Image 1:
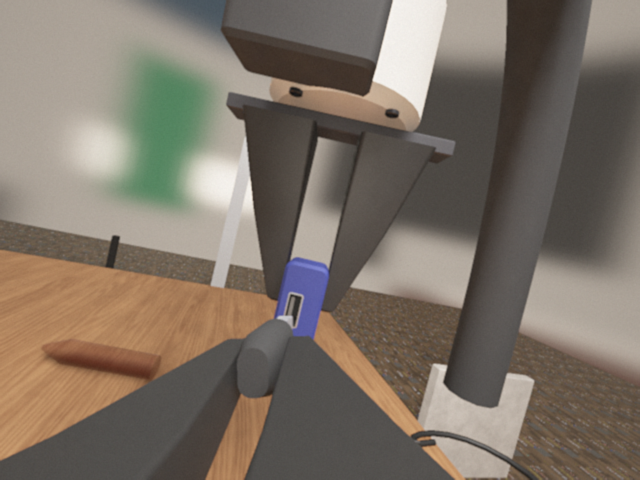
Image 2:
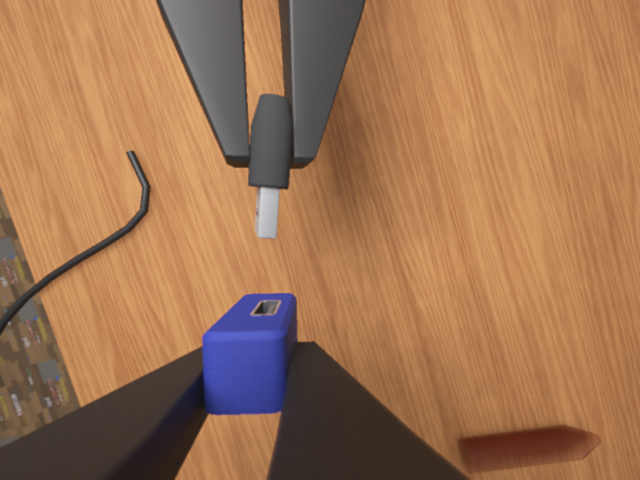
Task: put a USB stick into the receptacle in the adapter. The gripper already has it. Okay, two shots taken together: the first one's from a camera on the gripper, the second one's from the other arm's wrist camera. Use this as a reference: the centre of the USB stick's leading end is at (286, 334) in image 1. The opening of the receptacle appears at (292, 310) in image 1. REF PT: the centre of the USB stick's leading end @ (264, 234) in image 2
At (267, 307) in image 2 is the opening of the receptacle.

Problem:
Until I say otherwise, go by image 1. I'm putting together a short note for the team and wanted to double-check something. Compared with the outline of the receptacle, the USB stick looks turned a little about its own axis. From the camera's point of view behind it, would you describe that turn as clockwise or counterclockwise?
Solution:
Counterclockwise
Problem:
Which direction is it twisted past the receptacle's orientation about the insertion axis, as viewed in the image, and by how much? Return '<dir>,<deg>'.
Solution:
counterclockwise,16
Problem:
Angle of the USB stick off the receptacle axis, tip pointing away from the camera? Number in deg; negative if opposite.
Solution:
5
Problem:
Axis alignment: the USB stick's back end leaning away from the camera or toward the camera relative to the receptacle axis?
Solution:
Toward
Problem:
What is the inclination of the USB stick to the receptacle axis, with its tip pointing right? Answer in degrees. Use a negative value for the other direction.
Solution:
7
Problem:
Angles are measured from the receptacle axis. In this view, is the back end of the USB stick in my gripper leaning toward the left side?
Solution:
Yes
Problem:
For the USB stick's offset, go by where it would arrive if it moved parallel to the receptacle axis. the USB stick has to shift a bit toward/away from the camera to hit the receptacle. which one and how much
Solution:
toward, 2.6 mm
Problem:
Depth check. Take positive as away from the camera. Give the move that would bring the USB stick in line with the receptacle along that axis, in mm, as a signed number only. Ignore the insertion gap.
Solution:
-2.6
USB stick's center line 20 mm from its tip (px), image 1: (269, 354)
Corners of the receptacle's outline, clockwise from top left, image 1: (290, 293), (302, 296), (295, 327), (283, 324)
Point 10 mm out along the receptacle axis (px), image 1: (289, 318)
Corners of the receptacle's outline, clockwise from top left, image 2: (262, 301), (279, 300), (272, 314), (252, 314)
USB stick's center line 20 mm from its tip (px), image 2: (269, 155)
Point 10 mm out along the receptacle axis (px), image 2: (265, 268)
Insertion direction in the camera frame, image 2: [0.02, 1.00, 0.05]
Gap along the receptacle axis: 1.83 cm
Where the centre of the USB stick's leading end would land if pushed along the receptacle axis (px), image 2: (267, 304)
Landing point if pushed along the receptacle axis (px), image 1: (292, 317)
